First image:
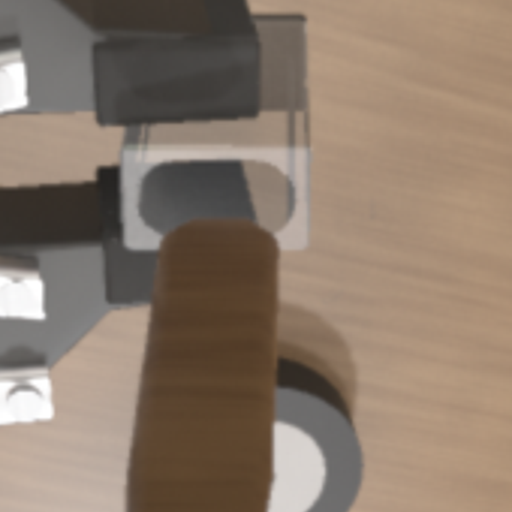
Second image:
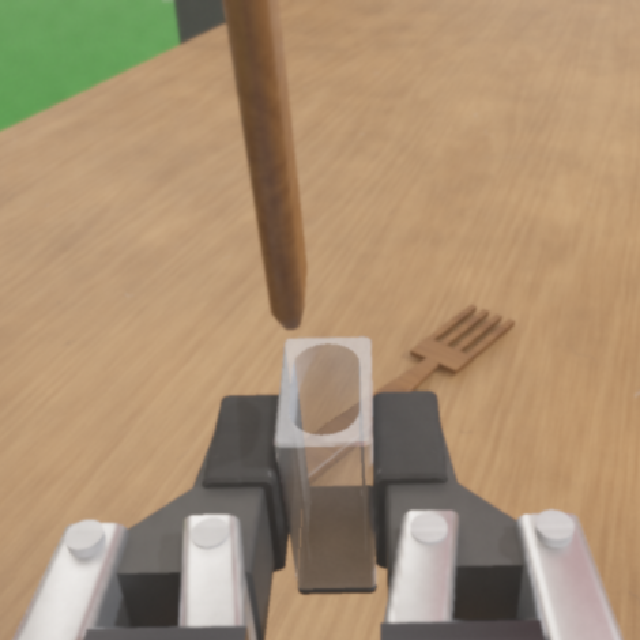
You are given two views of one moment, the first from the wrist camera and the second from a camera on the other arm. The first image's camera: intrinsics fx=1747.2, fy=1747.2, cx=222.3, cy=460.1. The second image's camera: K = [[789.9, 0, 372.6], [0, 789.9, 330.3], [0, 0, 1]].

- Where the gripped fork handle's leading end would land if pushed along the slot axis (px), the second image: [300, 382]
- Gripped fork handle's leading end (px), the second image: [292, 311]
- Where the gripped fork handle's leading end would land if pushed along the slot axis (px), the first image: [224, 171]
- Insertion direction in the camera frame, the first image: [0.03, -0.59, 0.81]
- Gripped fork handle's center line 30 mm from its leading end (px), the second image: [264, 96]
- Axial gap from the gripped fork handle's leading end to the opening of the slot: 13.3 mm
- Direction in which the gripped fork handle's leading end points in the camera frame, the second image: [0.03, 0.73, 0.68]

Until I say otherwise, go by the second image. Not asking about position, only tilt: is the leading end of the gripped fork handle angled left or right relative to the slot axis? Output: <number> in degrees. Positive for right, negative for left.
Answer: 1
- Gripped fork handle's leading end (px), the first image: [220, 229]
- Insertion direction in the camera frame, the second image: [0.02, 0.74, 0.67]

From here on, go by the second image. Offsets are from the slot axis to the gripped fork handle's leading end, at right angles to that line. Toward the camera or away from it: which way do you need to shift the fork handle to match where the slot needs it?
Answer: Toward
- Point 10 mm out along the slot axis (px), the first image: [212, 244]
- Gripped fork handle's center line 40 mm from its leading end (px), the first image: [201, 452]
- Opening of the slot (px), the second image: [325, 386]
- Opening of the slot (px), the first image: [215, 200]

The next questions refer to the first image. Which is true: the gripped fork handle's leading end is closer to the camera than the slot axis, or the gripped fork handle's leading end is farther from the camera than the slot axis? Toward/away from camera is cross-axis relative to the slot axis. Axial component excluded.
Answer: Closer

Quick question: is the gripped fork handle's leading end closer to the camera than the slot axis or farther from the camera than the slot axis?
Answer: Closer
